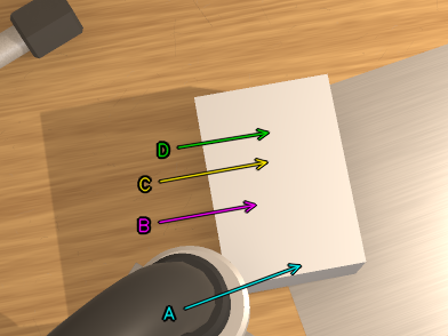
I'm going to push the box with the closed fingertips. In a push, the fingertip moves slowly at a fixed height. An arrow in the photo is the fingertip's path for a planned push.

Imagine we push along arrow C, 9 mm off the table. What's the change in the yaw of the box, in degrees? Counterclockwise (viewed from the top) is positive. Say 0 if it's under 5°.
-30
